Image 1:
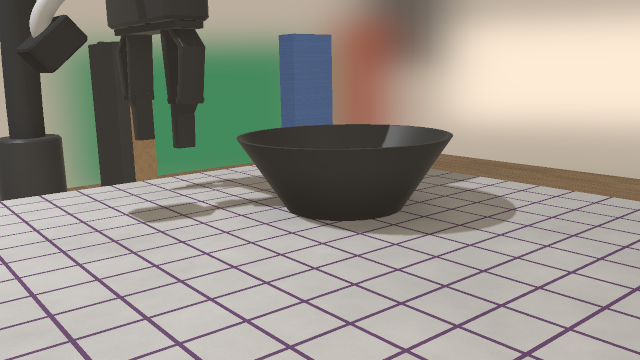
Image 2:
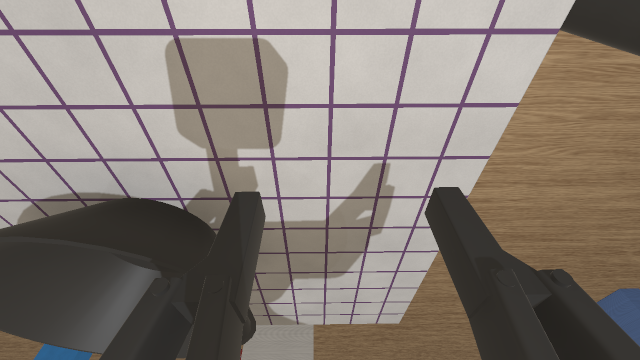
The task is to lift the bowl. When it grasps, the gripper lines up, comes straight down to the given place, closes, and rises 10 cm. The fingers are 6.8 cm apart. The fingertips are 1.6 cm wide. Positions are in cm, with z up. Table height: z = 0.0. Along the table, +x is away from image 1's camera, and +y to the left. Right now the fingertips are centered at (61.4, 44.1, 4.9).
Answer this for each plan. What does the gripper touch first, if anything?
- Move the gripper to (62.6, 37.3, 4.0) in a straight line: The bowl
